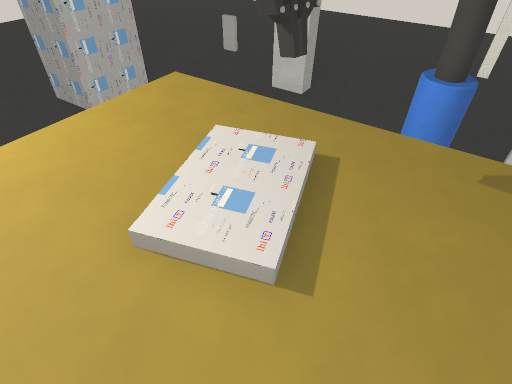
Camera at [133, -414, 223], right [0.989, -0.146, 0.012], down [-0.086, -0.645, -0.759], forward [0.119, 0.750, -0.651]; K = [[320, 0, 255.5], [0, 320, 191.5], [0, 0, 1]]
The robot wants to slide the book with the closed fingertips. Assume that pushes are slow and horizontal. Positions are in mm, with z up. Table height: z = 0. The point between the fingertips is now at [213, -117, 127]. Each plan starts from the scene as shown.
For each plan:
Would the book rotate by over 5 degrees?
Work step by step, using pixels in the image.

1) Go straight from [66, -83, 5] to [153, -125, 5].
Center of mass: [238, 186]
Path: [158, 156] to [234, 171]
Looking along the push, its line passes 29 mm left of the center of mass.
Pushing on the left turns it clockwise.
Answer: Yes

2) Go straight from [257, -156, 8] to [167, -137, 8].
Center of mass: [238, 186]
Path: [331, 179] to [247, 175]
Looking along the push, its line passes 23 mm right of the center of mass.
Pushing on the right turns it counterclockwise.
Answer: Yes

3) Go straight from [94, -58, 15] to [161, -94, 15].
Center of mass: [238, 186]
Path: [180, 136] to [237, 148]
Looking along the push, its line passes 59 mm left of the center of mass.
Pushing on the left turns it clockwise.
Answer: Yes

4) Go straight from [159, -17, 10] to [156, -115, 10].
Center of mass: [238, 186]
Path: [230, 121] to [235, 163]
The line of the push goes through the center of mass.
That leaves almost no lever to turn it.
Answer: No

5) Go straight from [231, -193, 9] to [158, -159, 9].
Center of mass: [238, 186]
Path: [318, 203] to [242, 187]
Looking along the push, its line passes 1 mm right of the center of mass.
That leaves almost no lever to turn it.
Answer: No
